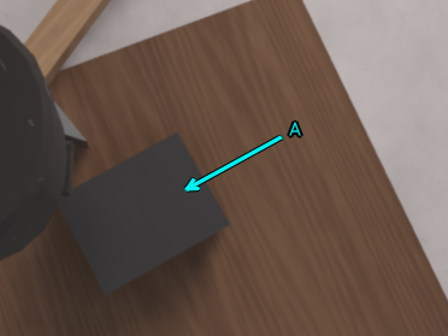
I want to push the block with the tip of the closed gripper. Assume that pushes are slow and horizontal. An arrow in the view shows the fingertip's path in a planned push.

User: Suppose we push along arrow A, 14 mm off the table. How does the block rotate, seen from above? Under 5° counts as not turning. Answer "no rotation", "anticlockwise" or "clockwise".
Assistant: no rotation

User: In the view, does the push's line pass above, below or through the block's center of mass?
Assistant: Through it

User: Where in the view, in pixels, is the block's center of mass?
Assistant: (141, 214)

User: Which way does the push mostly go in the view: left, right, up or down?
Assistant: left

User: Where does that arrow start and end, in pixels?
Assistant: From (280, 137) to (187, 188)
